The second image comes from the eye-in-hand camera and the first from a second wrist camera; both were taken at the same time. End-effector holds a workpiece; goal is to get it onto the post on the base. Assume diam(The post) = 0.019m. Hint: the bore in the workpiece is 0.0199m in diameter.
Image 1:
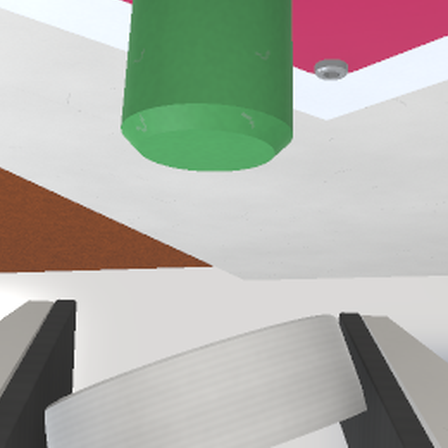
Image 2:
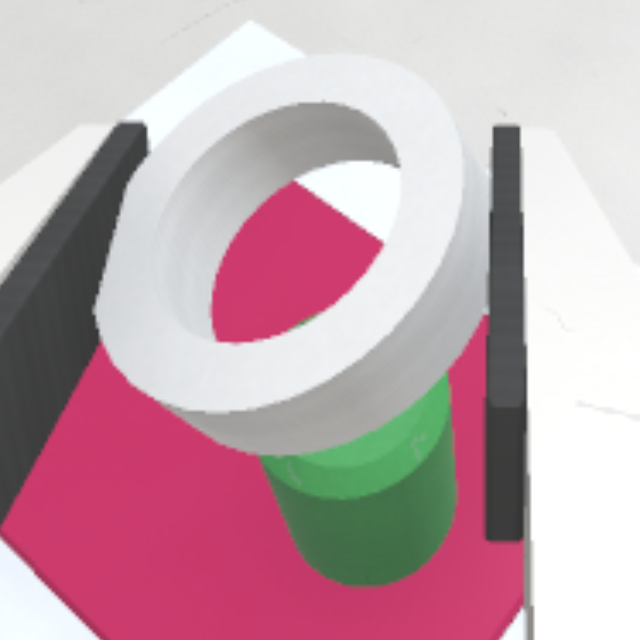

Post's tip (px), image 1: (206, 152)
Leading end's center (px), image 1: (192, 363)
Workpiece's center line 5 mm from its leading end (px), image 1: (207, 418)
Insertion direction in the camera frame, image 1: [0.04, -0.90, 0.44]
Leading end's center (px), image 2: (325, 268)
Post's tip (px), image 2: (346, 387)
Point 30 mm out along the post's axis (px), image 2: (305, 207)
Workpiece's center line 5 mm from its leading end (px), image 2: (296, 237)
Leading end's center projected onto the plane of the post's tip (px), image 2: (351, 387)
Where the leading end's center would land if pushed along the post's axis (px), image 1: (202, 152)
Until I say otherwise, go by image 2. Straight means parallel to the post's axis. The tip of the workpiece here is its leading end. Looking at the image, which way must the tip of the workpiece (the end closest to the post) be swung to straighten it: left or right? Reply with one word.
left
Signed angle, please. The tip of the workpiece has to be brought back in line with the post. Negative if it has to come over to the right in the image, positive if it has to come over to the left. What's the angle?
19°
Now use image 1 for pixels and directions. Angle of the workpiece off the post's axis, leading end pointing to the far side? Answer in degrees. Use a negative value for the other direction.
+1
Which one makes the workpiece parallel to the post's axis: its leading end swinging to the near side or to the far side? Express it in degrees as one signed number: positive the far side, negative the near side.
-1
